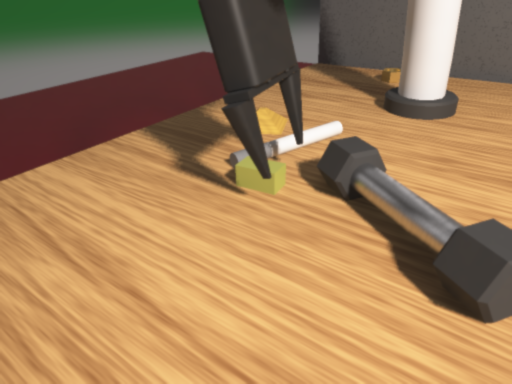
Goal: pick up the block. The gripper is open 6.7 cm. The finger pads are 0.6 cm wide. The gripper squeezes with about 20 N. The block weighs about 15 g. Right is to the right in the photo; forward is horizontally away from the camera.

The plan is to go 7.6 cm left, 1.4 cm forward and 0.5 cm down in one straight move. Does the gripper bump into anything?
No.
